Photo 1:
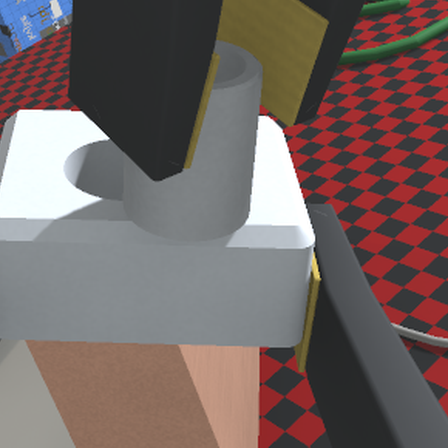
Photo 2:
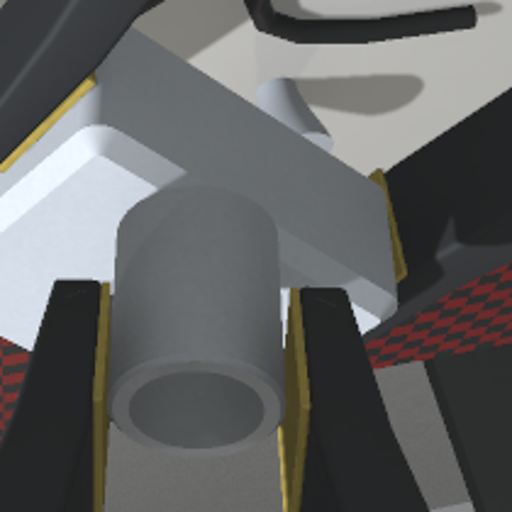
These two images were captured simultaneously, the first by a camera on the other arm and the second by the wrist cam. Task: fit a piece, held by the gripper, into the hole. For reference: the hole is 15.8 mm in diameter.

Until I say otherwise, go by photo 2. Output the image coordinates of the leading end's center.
(197, 240)

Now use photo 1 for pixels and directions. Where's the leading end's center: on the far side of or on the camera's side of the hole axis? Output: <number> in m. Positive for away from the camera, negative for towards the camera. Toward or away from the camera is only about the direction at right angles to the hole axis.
-0.0099

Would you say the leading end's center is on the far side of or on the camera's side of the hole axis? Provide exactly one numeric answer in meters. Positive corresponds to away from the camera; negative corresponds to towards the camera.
-0.0099

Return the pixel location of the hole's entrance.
(123, 167)

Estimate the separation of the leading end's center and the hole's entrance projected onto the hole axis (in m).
0.0013

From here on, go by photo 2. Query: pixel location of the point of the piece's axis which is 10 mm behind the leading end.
(196, 326)

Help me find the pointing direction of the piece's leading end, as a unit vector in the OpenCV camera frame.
[0.04, -0.69, 0.72]

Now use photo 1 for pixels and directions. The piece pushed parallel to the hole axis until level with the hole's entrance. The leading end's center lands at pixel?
(185, 213)

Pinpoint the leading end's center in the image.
(186, 204)

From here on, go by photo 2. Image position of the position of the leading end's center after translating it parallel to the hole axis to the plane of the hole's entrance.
(197, 230)

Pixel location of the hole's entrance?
(186, 312)

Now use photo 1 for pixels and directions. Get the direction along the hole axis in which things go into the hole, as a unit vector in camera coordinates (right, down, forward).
[-0.02, 0.91, 0.41]
